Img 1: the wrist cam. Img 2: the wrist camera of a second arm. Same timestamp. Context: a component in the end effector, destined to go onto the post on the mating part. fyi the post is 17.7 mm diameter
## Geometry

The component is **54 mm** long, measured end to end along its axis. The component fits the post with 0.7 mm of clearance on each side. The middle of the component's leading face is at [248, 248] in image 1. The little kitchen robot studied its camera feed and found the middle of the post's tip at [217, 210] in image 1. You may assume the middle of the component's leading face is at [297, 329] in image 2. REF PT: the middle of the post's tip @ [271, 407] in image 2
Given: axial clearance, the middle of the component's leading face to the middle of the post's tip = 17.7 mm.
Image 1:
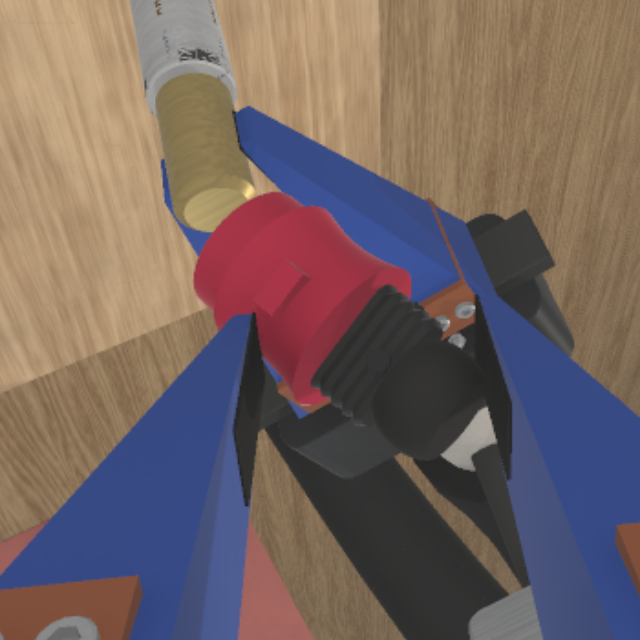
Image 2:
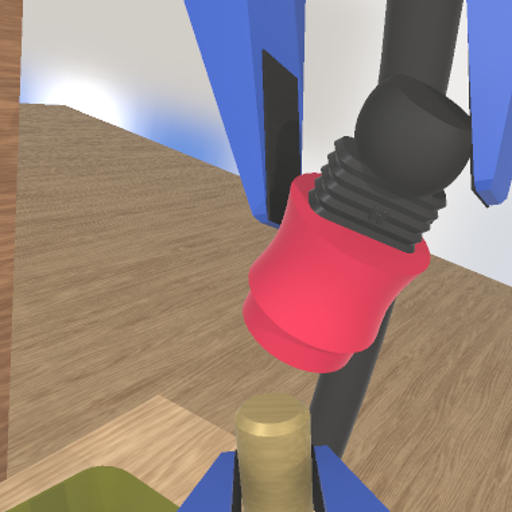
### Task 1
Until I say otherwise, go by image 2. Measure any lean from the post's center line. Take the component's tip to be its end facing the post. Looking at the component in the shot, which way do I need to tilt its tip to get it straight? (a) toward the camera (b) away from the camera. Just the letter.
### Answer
a

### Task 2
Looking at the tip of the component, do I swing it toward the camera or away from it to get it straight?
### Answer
Toward

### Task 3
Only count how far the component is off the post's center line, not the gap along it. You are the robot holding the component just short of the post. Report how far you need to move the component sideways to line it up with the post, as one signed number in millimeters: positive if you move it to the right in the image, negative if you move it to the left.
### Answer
-6.9 mm

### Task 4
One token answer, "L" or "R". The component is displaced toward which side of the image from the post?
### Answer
R

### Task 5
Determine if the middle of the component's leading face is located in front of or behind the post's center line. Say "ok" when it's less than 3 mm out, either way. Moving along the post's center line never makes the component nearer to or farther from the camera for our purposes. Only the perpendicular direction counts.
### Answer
Behind

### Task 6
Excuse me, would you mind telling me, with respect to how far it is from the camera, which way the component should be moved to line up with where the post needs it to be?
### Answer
Nearer the camera

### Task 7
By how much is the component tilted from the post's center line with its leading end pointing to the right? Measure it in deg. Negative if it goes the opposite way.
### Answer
-26

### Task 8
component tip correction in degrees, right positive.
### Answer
26
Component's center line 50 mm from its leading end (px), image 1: [439, 406]
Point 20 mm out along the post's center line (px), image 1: [232, 283]
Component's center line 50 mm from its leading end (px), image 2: [421, 125]
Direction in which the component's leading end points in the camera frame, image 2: [-0.44, 0.64, 0.63]
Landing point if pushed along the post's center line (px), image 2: [300, 397]
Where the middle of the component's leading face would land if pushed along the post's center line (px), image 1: [233, 185]
